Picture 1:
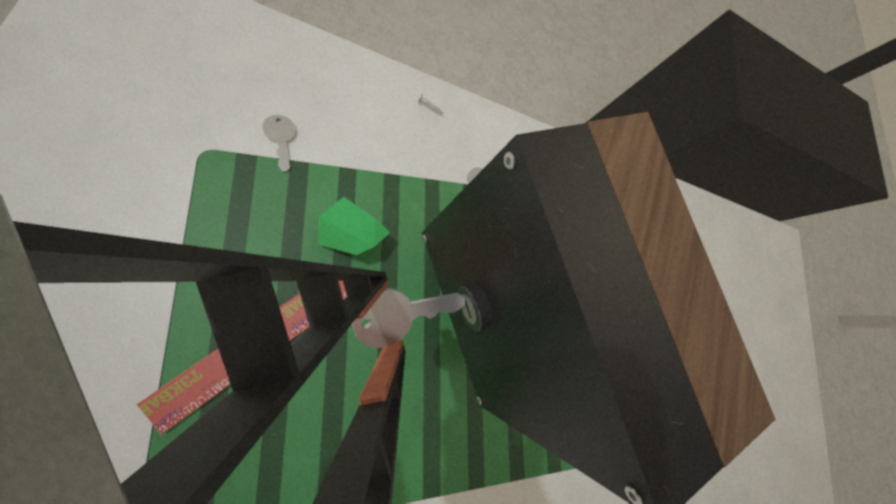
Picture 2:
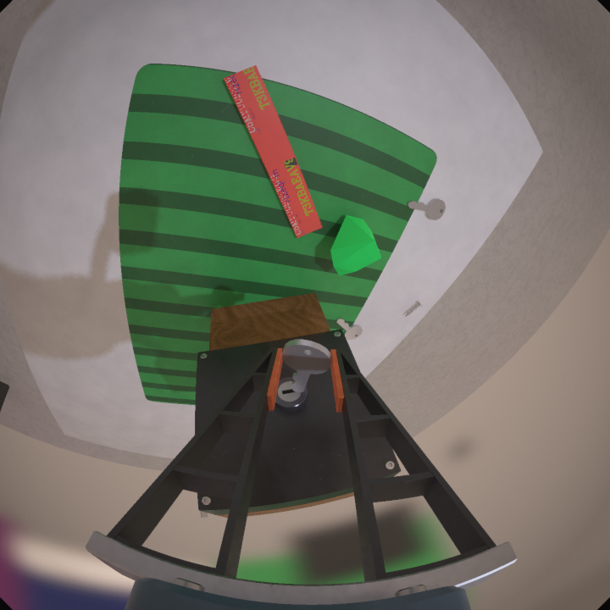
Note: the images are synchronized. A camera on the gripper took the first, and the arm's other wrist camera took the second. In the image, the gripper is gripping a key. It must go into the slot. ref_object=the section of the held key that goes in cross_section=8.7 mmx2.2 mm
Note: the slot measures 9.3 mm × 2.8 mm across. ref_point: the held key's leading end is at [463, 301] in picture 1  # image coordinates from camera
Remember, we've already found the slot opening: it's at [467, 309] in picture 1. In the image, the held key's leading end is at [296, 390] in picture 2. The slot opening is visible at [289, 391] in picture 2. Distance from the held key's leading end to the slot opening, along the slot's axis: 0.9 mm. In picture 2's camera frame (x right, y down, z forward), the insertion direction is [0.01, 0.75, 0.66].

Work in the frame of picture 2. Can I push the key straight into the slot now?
No. Tilt the key's rear end 9 deg left and 6 deg away from the camera, pivoting on its tip. Turn it 25 deg counterclockwise, as seen from its rear end. Move the key 4.3 mm left. Then push it straight in.
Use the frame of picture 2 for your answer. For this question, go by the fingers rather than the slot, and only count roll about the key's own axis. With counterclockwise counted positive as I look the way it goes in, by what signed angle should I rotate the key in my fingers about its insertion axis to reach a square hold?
11°
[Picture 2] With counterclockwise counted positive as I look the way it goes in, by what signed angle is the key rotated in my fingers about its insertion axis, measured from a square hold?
-11°
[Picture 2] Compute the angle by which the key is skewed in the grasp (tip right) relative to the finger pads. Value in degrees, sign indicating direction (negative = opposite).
-8
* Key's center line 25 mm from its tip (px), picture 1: [414, 311]
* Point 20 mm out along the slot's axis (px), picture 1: [429, 324]
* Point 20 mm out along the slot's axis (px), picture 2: [287, 373]
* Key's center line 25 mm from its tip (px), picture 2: [302, 371]
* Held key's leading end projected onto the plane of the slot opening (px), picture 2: [296, 391]
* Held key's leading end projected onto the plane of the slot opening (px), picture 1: [465, 300]
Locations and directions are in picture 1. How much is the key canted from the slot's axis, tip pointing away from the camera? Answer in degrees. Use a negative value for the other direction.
8
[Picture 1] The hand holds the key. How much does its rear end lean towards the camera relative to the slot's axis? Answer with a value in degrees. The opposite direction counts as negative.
8
